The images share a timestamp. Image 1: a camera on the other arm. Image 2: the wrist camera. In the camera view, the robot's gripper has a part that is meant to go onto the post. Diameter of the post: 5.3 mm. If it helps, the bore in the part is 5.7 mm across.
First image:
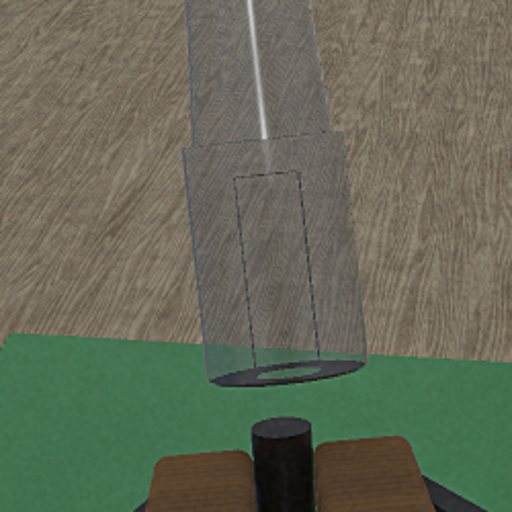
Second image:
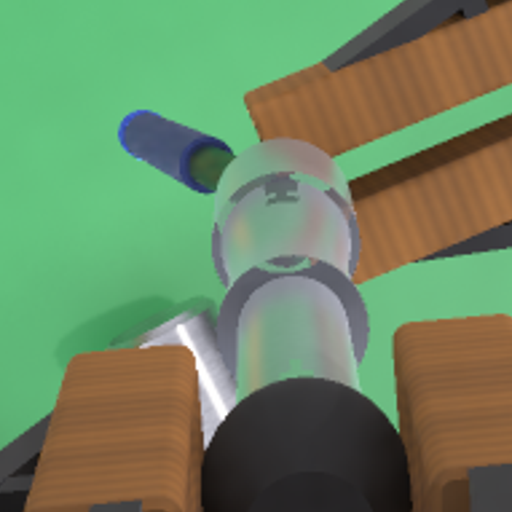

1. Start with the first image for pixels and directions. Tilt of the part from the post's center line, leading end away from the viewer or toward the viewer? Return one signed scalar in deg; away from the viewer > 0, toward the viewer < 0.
-10.0

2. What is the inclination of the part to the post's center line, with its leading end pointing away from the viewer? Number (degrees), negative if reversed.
-10.0
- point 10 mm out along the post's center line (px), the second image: (306, 213)
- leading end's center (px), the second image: (282, 204)
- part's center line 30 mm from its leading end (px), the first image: (250, 27)

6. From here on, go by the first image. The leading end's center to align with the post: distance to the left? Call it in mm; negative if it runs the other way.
1.0

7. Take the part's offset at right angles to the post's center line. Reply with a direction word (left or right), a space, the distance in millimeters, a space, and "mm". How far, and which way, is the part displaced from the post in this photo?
right 1.0 mm

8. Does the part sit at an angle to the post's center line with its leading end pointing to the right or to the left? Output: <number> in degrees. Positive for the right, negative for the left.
2.5

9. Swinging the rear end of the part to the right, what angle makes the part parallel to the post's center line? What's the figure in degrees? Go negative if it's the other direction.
2.5
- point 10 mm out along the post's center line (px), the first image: (273, 315)
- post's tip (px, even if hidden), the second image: (290, 205)
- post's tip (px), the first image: (280, 427)
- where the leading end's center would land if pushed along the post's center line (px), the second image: (276, 201)
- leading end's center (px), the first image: (288, 373)

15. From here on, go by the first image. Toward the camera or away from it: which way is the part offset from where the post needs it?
Away

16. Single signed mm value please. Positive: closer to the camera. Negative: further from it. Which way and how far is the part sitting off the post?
-1.2
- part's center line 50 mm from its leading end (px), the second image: (292, 318)
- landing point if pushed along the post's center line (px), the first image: (291, 421)
